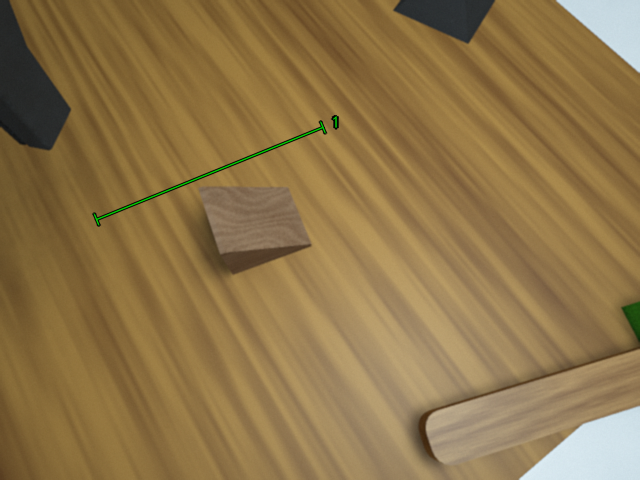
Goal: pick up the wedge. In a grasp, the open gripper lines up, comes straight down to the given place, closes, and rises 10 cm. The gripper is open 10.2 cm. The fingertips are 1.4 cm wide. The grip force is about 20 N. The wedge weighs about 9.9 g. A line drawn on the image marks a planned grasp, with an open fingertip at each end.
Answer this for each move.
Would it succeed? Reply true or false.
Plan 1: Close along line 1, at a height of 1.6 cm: false
